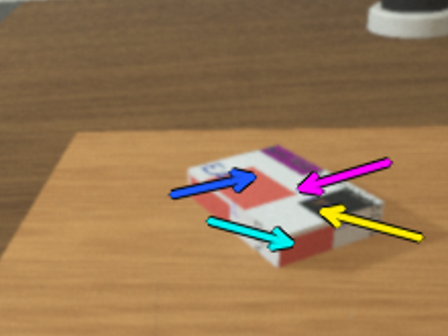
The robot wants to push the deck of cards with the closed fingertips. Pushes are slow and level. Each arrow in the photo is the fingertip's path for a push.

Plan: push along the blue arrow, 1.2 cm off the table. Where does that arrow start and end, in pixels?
From (173, 194) to (251, 177)

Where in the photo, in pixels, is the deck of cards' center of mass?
(278, 198)

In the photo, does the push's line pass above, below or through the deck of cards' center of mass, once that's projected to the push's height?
Above it

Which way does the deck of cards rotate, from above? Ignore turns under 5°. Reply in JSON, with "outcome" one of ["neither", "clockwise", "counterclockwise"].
{"outcome": "clockwise"}
